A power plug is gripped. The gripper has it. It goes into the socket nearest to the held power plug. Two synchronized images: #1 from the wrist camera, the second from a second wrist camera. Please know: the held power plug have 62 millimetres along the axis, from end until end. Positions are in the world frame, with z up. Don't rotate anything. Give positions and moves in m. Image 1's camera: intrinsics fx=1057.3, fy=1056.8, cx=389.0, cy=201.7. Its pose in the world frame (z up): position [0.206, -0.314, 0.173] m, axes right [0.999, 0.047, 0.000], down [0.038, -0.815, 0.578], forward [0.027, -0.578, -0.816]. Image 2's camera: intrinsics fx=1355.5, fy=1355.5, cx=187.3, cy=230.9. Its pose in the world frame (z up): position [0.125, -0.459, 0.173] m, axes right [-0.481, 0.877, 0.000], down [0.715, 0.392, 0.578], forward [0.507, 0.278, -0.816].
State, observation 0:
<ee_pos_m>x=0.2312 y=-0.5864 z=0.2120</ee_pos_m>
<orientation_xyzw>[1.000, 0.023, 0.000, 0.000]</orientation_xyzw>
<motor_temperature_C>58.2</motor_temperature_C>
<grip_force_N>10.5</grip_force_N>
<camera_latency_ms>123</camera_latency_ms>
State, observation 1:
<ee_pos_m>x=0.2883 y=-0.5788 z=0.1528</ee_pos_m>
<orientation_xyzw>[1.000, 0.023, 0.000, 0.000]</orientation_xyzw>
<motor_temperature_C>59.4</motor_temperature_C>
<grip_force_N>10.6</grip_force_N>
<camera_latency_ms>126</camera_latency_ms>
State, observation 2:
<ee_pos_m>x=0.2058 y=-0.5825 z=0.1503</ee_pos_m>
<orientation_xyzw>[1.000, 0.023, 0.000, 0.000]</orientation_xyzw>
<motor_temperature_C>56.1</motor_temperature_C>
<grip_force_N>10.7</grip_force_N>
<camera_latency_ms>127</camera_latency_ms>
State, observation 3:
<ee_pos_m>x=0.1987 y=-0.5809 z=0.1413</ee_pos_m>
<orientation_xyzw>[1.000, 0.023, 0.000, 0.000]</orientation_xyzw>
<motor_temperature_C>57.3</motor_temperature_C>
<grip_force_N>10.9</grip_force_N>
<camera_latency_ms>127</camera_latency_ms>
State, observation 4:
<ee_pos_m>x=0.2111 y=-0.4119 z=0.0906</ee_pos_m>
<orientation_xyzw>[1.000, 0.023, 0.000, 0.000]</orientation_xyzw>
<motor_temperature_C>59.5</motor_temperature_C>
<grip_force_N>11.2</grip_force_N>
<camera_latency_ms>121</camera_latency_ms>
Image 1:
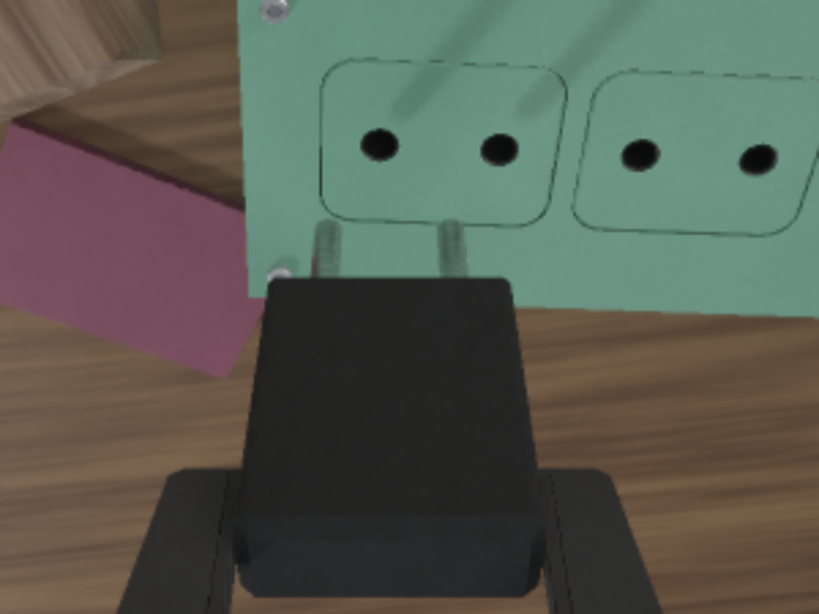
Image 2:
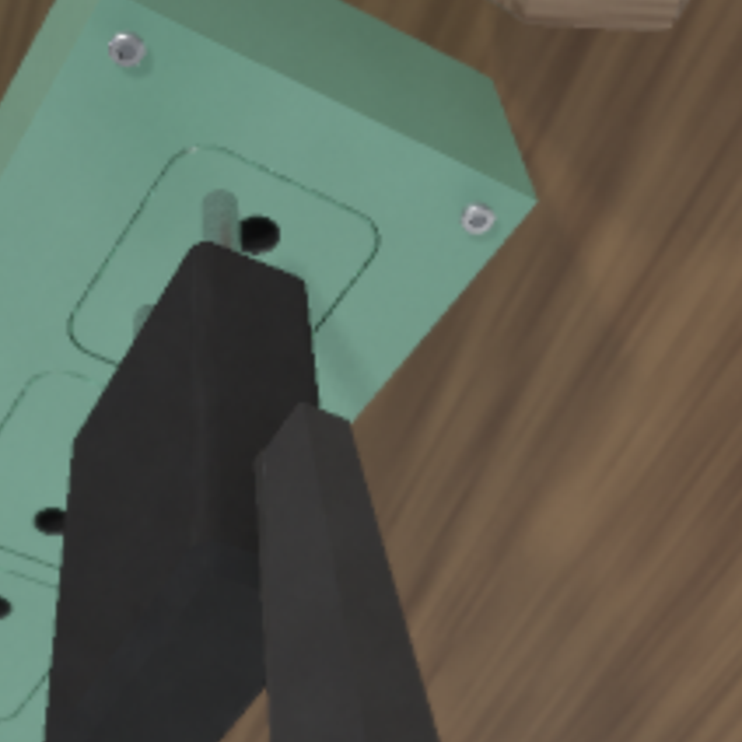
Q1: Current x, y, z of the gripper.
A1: x=0.2111 y=-0.4119 z=0.0906
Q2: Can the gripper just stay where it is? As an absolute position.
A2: x=0.2111 y=-0.4119 z=0.0906
